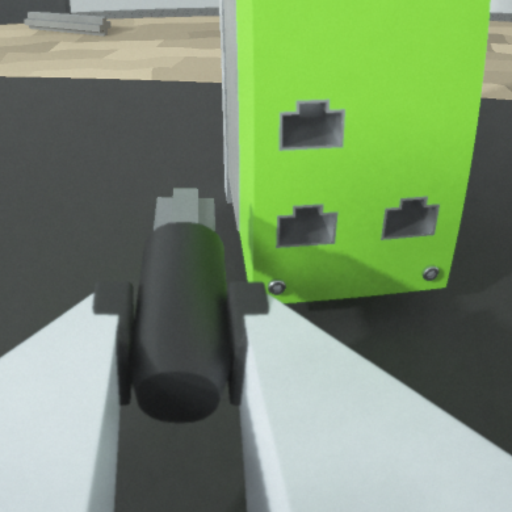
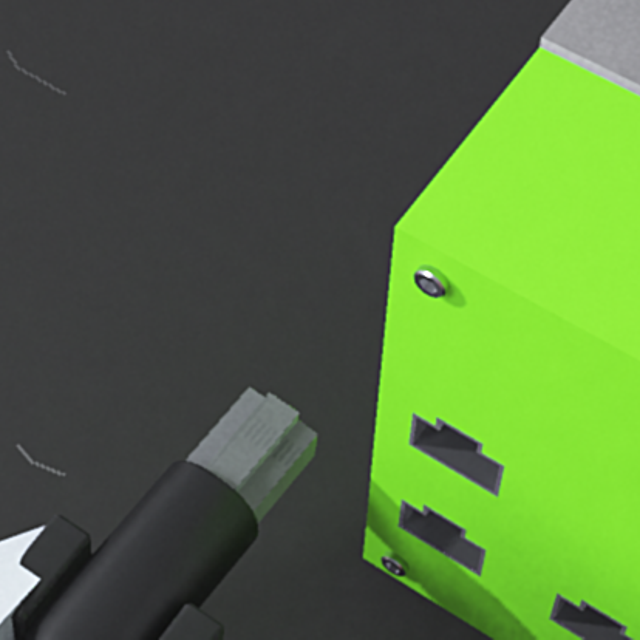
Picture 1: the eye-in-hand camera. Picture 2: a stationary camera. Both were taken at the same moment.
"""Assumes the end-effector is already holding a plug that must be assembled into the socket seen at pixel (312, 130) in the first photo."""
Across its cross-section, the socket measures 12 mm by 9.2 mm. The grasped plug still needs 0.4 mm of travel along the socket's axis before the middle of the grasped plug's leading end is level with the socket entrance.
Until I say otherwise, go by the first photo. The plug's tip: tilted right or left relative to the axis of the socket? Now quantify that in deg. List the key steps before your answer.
Tip at (185, 211)
50 mm back along its center line: (177, 394)
If it were straight, that would be at (190, 393)
The difference has a component of 12.1 px left
At about 7.08 px/mm, that's 12.1 / 7.08 = 1.7 mm
Its back end leans asin(1.7 / 50) = 2° that way, so its tip points right
So: Right, 2 degrees

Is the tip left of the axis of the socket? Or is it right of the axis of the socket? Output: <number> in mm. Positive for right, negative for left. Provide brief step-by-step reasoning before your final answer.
Tip at (185, 211), socket at (312, 130)
Gap along the axis ≈ 0.4 mm
Pushed straight in, it lands at (185, 210)
Its miss has a component of 142.4 px left
Scale that way ≈ 4.95 px/mm
Offset = 142.4 / 4.95 = 28.8 mm
So: -28.8

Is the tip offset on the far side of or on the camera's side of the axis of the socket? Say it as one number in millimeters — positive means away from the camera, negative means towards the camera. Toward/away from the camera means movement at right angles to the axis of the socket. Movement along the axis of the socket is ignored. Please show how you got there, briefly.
The first photo: tip at (185, 211), socket at (312, 130)
The second photo: tip at (282, 420), socket at (455, 454)
Let g be the gap along the axis, d the offset away from the first photo's camera, and s the offset to the right in the first photo
s ≈ -28.8 mm
In the first photo it looks 2.8 mm out along the axis: 0.45 g + 0.86 d + 0.24 s = 2.8
In the second photo it looks 10.1 mm out along the axis: 0.89 g + 0.41 d - 0.18 s = 10.1
Solving: g = 0.4 mm, d = 11.1 mm
So: 11.1
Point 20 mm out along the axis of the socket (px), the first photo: (336, 177)
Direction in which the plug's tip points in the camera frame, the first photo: [0.06, -0.42, 0.90]
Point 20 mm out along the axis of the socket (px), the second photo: (368, 574)
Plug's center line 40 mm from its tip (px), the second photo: (98, 637)
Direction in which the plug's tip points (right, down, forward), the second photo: [0.61, -0.66, 0.43]
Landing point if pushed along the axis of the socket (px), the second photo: (284, 418)
